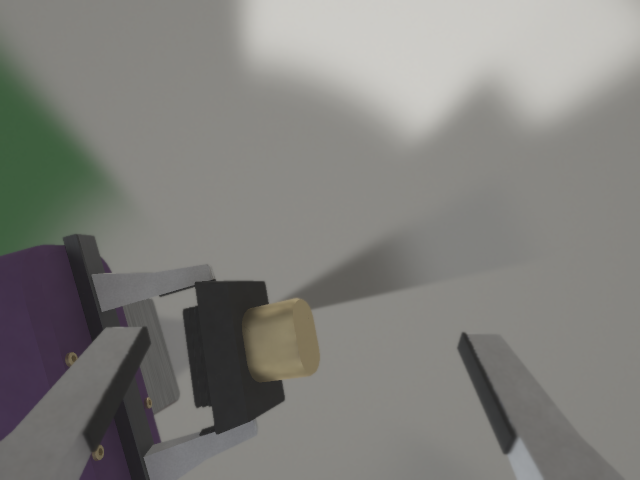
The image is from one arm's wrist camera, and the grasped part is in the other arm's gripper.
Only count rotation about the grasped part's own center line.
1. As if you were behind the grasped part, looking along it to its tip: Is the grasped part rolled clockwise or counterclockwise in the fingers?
counterclockwise
